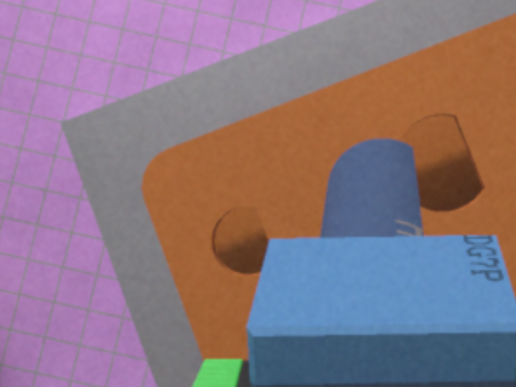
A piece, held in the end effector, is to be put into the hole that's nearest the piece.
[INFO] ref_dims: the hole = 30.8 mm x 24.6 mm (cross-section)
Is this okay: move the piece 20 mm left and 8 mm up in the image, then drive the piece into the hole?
Not yet. That move goes the wrong way. Tilt the piece's back end 21° up in the image, pivoting on its leading end. Roll it 20° counterclockwise, as seen from its back end. Shift the piece 20 mm right and 8 mm up in the image. Then push it straight in.
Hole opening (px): (443, 163)
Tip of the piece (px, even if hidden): (381, 188)
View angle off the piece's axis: 21°
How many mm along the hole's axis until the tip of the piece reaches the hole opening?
Can't tell exactly from nearly end-on: roughly 29 to 59 mm. A look from the side would settle it.
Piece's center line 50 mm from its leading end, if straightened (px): (387, 190)
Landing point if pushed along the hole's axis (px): (378, 187)
